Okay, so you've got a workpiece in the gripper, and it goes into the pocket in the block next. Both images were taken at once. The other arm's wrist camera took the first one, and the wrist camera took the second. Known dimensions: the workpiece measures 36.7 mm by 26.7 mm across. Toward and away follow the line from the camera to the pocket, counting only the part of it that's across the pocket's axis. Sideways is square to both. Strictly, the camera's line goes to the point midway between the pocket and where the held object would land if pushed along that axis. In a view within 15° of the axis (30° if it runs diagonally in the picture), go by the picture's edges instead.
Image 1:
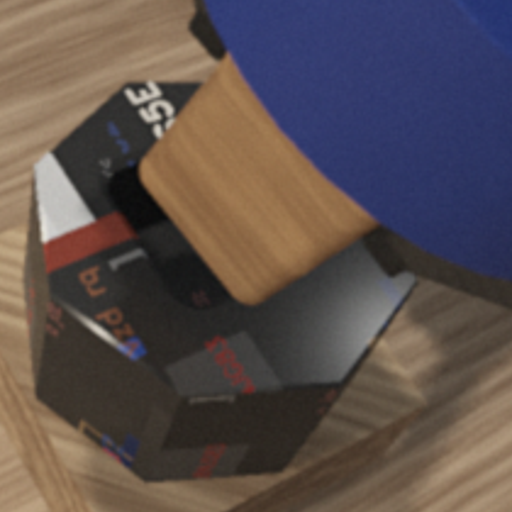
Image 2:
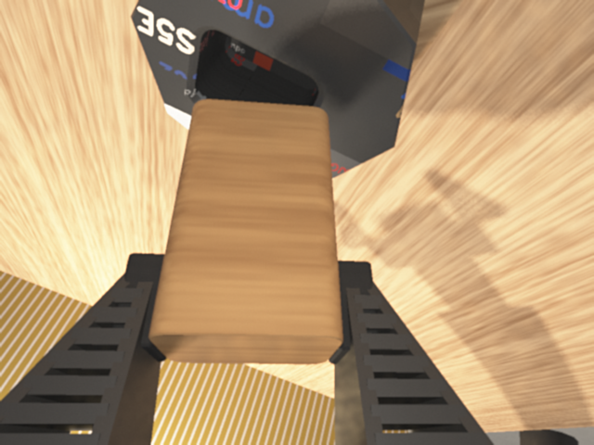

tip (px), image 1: (235, 204)
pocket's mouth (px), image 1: (198, 215)
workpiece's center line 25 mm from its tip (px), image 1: (286, 158)
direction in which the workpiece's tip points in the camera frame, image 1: [-0.22, 0.16, 0.96]
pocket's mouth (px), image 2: (251, 94)
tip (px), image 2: (261, 138)
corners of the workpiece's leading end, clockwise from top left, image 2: (190, 97), (331, 107), (317, 170), (202, 163)
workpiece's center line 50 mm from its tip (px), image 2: (251, 304)
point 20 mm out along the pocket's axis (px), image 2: (227, 136)
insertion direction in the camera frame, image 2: [0.28, -0.78, 0.56]
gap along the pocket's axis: 15.2 mm
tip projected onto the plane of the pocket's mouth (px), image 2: (277, 106)
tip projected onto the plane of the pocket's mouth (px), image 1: (220, 246)
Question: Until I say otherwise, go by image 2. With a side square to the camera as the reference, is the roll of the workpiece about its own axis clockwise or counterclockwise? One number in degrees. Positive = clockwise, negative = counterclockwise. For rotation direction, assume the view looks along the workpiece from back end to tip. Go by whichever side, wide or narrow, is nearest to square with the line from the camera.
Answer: -1
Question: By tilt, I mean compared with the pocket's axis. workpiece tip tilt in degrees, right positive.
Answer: -17
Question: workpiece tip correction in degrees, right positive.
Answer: 17
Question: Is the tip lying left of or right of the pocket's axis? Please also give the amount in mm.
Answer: right, 8.5 mm
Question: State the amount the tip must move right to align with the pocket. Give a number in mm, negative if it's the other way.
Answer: -8.5
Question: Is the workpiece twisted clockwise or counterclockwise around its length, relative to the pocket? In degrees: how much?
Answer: counterclockwise, 14°
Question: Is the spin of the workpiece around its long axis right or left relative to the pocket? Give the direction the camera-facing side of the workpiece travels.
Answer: left
